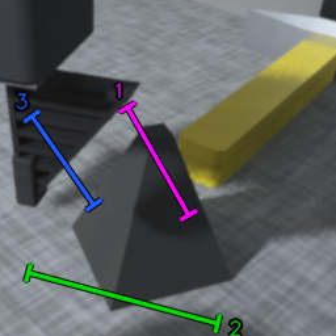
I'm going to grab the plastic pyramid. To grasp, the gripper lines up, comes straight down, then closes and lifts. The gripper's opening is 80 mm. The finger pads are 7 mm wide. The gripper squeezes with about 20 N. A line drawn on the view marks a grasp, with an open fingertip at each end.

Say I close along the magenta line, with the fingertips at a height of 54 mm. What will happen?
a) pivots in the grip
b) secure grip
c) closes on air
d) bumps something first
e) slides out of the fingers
b
